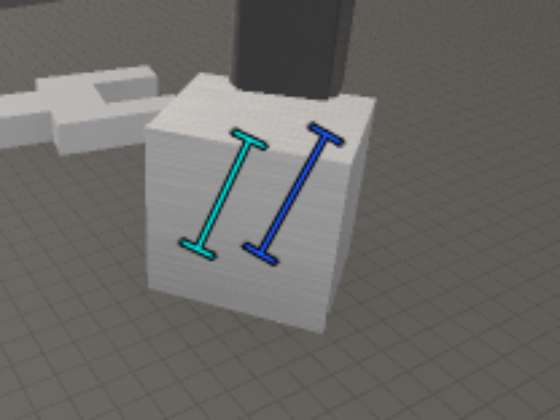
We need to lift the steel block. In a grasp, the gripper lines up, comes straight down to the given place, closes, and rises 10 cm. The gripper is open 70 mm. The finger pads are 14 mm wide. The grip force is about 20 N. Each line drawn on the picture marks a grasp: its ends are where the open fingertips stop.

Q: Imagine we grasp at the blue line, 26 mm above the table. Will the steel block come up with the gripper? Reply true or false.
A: true
